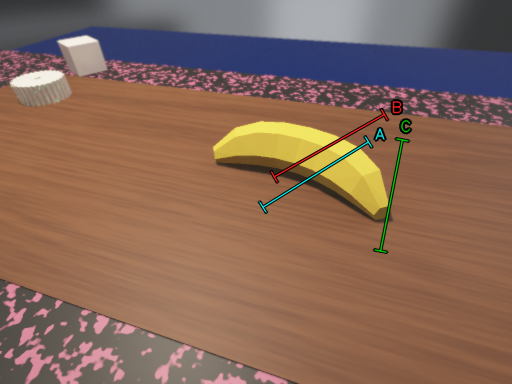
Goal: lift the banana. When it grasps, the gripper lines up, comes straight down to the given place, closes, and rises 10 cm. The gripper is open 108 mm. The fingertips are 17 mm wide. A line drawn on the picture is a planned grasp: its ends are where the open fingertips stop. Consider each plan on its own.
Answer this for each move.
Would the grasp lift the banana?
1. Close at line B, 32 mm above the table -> No.
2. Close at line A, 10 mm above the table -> Yes.
